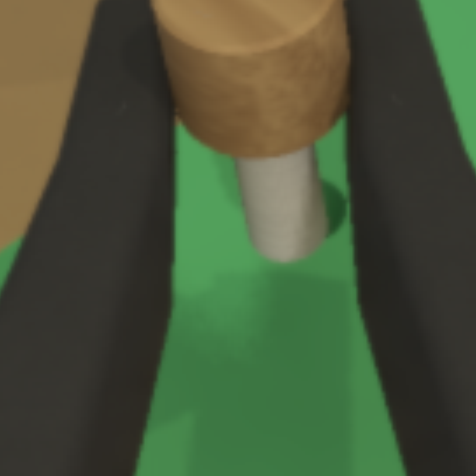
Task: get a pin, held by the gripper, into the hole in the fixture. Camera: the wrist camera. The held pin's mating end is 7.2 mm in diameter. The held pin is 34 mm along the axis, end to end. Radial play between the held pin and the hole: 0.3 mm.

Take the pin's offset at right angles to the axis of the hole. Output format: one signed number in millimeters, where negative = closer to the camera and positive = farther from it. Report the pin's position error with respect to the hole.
-9
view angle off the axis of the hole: 37°
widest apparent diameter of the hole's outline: 82 px
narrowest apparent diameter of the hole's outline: 66 px
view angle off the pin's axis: 37°
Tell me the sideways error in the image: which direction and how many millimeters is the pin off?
Left, 2 mm
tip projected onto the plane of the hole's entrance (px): (292, 287)
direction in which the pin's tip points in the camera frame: [0.11, 0.69, 0.71]
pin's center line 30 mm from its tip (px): (249, 9)
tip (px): (287, 228)
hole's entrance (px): (305, 209)
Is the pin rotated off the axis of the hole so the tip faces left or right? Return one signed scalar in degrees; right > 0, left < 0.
3
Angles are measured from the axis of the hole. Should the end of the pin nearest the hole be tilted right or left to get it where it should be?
left
